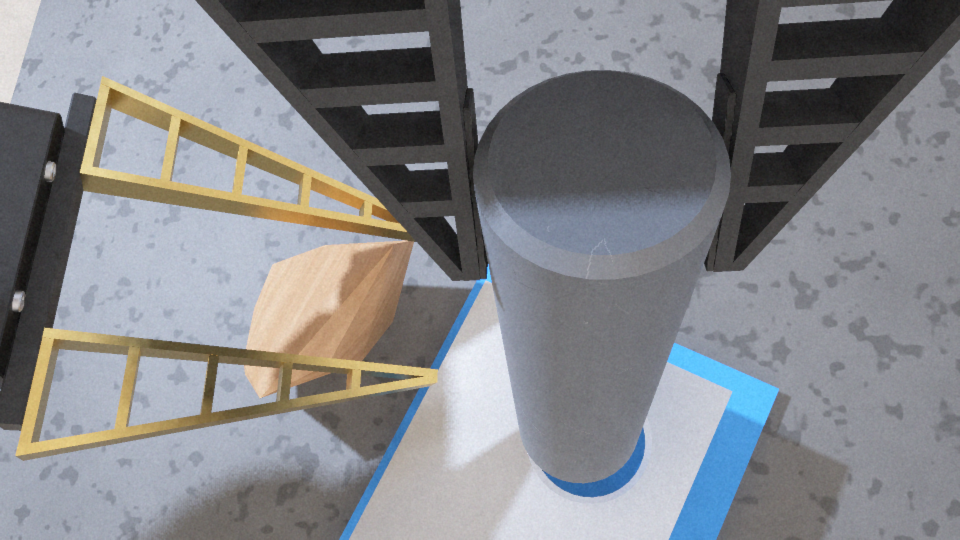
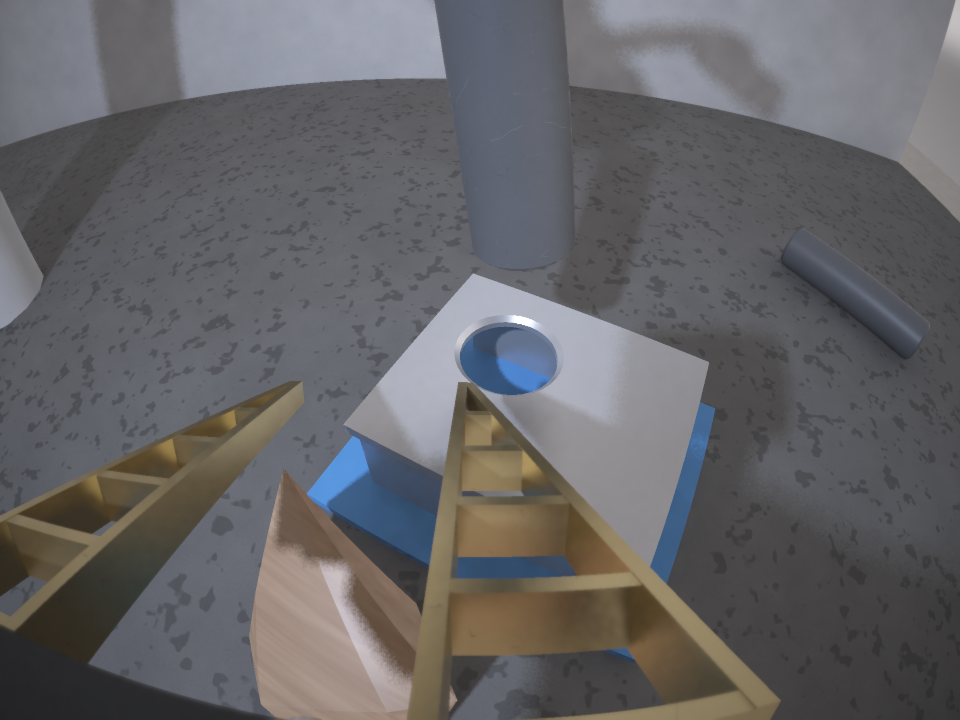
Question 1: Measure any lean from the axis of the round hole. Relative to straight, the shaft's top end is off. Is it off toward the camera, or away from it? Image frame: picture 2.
away

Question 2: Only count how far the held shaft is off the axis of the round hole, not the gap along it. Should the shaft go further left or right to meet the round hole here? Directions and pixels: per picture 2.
left

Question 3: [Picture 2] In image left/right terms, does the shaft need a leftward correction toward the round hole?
Yes

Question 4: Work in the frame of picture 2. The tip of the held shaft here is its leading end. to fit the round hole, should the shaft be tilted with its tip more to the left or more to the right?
left

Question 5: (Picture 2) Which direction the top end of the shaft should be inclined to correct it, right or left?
It should be inclined to the right.
